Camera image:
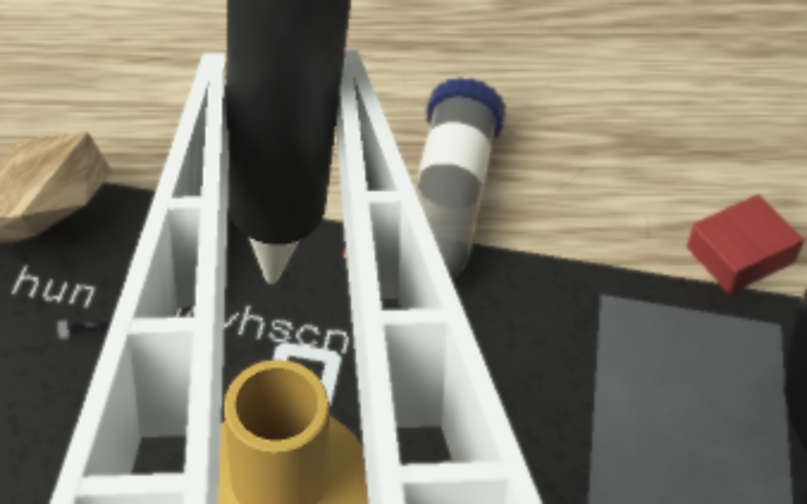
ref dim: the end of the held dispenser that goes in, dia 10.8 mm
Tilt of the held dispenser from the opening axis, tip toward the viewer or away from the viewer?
Away

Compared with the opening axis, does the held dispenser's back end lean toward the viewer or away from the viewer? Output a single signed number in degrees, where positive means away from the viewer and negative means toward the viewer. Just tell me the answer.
-10.3

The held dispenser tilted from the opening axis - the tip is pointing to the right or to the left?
Left

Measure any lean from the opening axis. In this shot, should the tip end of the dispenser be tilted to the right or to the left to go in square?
It should be tilted to the right.

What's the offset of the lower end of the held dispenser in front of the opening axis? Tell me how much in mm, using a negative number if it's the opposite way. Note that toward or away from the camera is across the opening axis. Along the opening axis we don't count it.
-5

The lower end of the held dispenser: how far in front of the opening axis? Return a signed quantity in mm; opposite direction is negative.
-5

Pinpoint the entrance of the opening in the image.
[276, 403]

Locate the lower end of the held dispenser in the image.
[272, 277]

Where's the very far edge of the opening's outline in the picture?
[275, 367]

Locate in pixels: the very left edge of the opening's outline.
[235, 405]

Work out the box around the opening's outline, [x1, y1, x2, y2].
[235, 367, 317, 440]

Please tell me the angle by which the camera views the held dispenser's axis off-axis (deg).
27.3 deg

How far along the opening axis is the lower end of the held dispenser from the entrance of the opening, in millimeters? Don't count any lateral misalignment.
28 mm

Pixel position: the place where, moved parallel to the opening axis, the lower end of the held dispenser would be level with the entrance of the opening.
[275, 377]

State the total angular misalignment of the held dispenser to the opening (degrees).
10.6 deg

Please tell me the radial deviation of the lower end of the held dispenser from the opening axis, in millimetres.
5 mm
